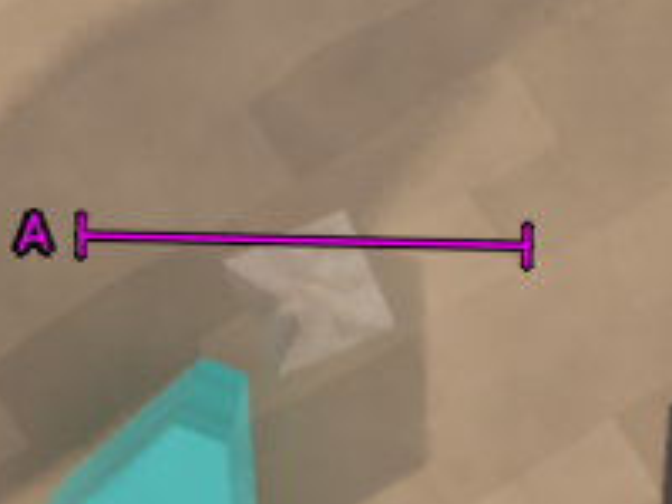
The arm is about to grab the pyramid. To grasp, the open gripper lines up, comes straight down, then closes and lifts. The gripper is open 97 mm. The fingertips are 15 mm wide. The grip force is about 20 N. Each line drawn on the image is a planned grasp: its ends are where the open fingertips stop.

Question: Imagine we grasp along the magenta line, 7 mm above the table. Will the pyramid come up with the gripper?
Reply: No
